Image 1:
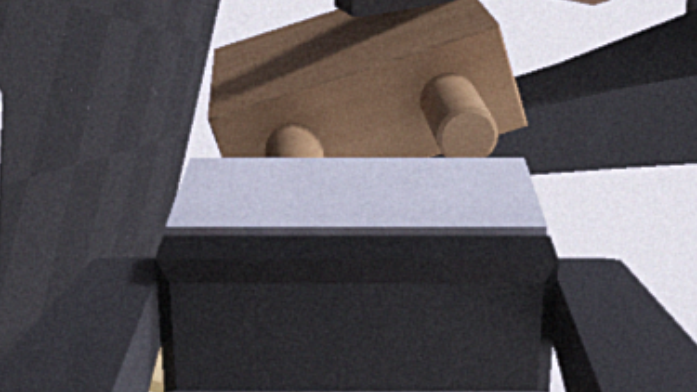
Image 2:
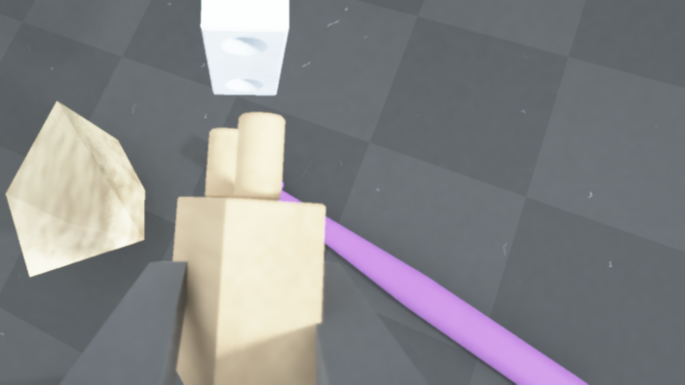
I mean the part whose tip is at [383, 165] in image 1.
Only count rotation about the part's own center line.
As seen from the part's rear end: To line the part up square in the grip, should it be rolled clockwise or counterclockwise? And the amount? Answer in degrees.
counterclockwise, 17°

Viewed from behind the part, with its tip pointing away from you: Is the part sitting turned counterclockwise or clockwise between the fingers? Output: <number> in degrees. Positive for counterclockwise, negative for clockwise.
-17
